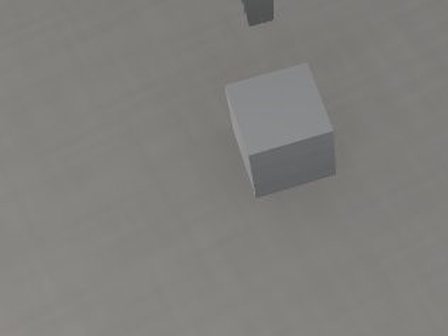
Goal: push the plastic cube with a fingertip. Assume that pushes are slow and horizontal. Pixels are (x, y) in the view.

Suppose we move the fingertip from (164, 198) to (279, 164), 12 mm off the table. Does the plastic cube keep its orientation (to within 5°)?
No.
